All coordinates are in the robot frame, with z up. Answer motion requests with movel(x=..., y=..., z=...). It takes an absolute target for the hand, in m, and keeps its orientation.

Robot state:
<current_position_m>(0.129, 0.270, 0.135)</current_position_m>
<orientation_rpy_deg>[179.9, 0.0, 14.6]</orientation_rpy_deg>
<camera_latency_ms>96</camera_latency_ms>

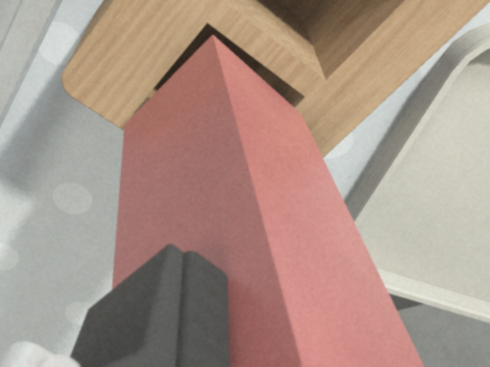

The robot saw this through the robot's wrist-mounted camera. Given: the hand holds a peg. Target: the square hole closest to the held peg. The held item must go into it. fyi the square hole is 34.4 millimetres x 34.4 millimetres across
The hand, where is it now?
(0.129, 0.270, 0.135)
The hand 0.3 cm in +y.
movel(x=0.129, y=0.273, z=0.135)
